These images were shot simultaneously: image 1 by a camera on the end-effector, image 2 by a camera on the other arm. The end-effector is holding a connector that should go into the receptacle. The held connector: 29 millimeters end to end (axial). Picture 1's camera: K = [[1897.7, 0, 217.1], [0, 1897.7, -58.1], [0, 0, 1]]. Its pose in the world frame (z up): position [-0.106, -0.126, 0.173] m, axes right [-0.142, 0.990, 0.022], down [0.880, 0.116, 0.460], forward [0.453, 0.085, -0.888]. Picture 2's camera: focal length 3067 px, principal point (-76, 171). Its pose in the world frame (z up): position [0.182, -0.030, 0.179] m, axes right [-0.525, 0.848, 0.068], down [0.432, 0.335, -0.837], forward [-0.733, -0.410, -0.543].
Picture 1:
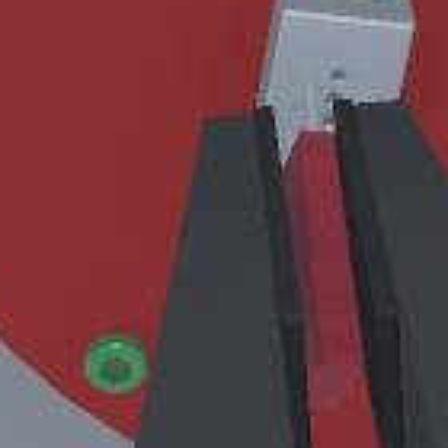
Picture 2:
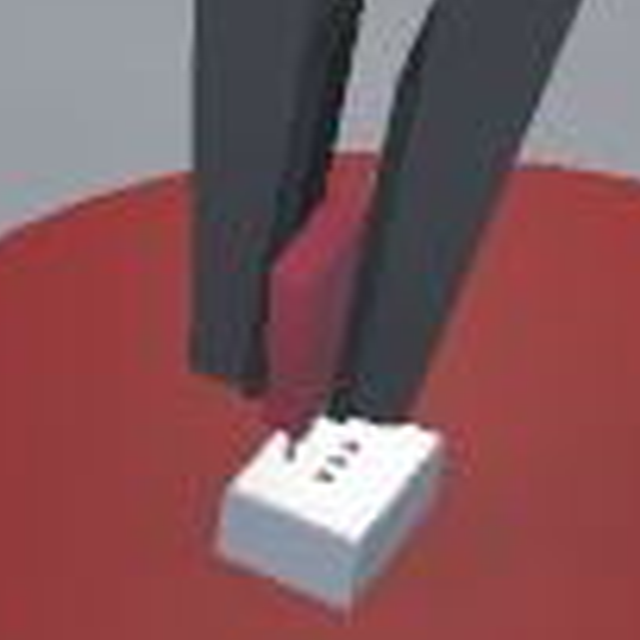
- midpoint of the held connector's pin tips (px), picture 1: (300, 101)
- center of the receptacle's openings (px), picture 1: (333, 99)
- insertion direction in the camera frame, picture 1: [-0.02, -0.46, 0.89]
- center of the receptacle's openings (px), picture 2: (337, 461)
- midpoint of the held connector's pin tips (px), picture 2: (305, 434)
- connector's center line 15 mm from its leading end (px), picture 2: (313, 337)
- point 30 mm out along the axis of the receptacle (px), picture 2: (391, 156)
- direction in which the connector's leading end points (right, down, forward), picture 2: [0.06, 0.58, 0.81]
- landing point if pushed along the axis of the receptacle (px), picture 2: (303, 446)
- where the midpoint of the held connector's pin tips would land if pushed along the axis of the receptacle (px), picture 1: (300, 94)

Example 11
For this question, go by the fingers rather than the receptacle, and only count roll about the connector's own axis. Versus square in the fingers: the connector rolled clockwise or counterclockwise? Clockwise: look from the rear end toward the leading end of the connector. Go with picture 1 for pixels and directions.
clockwise

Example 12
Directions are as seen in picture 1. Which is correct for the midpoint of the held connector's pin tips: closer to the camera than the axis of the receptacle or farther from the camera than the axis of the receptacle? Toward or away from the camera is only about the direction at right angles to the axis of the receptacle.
closer

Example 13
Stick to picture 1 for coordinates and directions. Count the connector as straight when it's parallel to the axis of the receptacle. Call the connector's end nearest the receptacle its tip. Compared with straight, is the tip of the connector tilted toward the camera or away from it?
The tip is tilted 23° toward the camera.

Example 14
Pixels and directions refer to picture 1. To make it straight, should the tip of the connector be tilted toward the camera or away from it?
The tip should be tilted 23° away from the camera.
